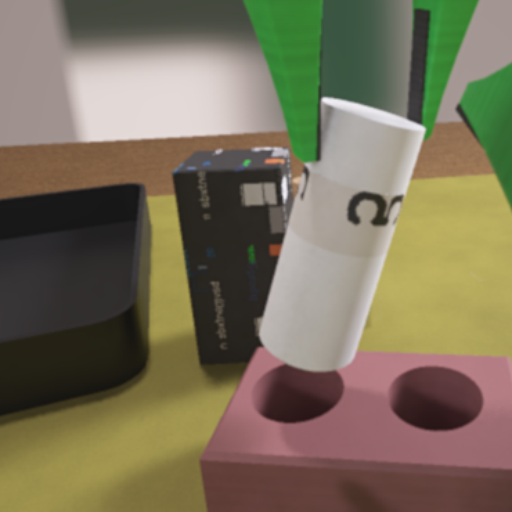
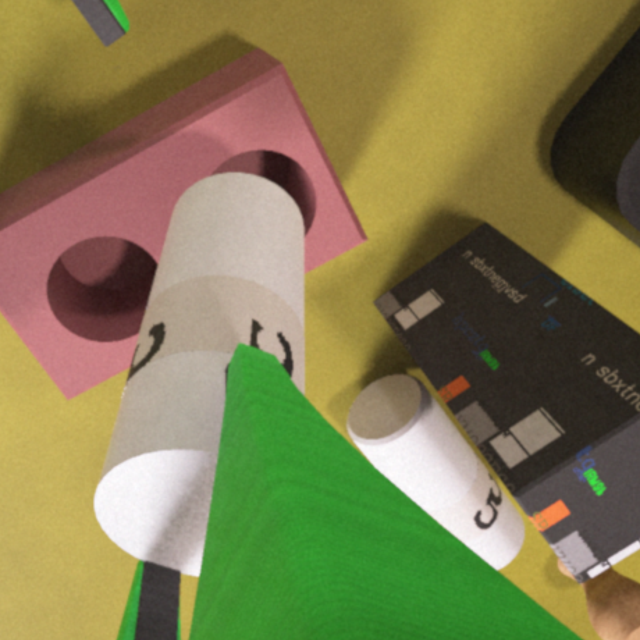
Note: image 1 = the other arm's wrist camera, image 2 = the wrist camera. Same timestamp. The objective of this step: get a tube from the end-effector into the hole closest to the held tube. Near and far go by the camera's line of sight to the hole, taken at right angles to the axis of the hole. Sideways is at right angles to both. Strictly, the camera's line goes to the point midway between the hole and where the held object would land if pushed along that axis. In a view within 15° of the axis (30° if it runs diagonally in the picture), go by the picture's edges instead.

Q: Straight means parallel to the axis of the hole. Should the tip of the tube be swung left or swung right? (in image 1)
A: It should be swung right.

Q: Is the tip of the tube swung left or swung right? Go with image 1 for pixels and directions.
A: It's swung left.

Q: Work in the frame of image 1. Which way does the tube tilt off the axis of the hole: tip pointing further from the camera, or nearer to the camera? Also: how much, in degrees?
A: Nearer, 1 degree

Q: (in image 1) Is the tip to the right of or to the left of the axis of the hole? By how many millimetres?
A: Right, 3.1 mm

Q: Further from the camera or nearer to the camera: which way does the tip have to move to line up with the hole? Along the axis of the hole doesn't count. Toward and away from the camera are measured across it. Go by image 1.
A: Further

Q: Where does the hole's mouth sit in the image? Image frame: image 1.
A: (298, 389)

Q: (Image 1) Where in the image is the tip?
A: (306, 344)

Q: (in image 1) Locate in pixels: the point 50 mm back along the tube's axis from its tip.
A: (363, 148)

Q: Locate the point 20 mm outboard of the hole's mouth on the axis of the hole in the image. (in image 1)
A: (292, 322)

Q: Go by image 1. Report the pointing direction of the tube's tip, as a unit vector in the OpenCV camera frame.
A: [-0.28, 0.94, 0.21]

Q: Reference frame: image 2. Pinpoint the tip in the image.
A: (237, 227)

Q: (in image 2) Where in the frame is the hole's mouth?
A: (258, 207)

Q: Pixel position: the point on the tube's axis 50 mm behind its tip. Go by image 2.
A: (206, 459)

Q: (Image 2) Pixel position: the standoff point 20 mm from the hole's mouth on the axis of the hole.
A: (277, 244)

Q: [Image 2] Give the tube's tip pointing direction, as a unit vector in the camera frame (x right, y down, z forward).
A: [0.10, -0.57, 0.81]

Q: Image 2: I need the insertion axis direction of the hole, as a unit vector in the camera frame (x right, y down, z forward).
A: [-0.12, -0.36, 0.92]

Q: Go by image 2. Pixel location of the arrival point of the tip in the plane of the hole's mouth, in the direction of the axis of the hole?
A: (224, 196)

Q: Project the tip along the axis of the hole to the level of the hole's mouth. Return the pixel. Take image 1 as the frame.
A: (311, 405)
